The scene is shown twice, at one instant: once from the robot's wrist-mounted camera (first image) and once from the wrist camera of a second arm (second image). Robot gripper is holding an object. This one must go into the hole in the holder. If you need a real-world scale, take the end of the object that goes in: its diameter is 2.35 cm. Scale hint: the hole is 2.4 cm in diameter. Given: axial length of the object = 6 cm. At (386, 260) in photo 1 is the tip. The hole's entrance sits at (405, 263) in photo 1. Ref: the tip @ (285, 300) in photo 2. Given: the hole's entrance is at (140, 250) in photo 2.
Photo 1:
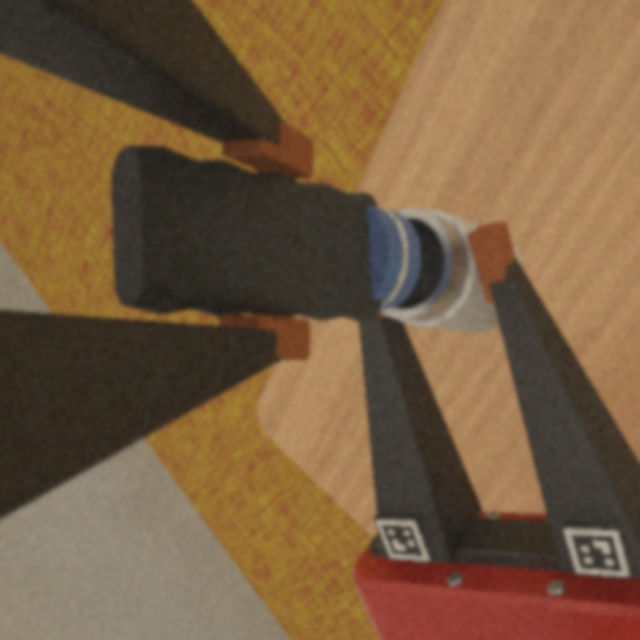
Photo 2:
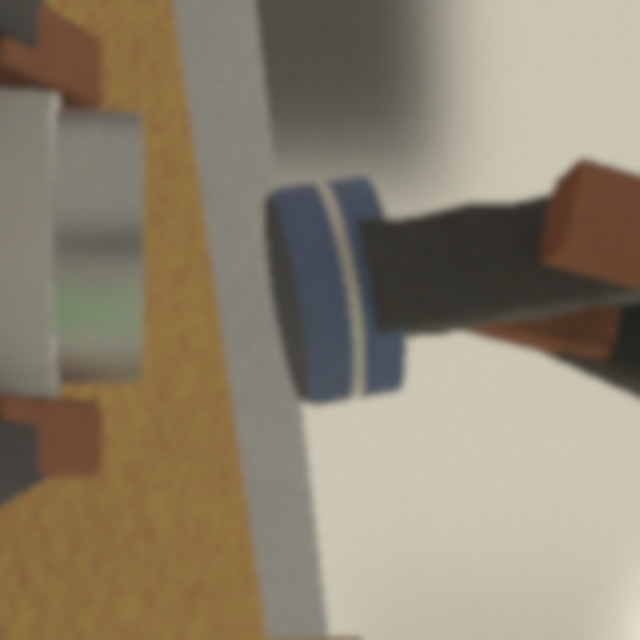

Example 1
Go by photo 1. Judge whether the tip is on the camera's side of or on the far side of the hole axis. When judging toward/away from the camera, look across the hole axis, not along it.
camera's side
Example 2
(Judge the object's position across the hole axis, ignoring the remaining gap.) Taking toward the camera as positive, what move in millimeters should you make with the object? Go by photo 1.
-5.5 mm
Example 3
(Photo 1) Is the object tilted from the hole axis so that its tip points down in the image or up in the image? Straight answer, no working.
up
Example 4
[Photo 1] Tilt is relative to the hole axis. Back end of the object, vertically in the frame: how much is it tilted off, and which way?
4°, down
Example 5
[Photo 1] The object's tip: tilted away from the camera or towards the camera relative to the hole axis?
towards
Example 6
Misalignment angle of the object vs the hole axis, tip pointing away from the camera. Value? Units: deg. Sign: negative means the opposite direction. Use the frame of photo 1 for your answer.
-10
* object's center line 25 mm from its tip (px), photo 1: (297, 248)
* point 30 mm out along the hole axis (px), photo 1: (326, 244)
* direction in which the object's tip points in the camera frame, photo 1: [0.65, 0.01, 0.76]
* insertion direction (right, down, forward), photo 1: [0.50, 0.04, 0.87]
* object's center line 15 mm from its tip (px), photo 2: (420, 278)
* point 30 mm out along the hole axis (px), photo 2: (417, 260)
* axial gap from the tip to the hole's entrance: 15.0 mm
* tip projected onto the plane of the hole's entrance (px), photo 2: (141, 296)
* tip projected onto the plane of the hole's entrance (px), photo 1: (422, 269)
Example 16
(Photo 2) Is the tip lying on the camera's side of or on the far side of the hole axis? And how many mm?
camera's side, 2.8 mm
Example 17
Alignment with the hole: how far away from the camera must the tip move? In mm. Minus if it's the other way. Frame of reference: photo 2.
2.8
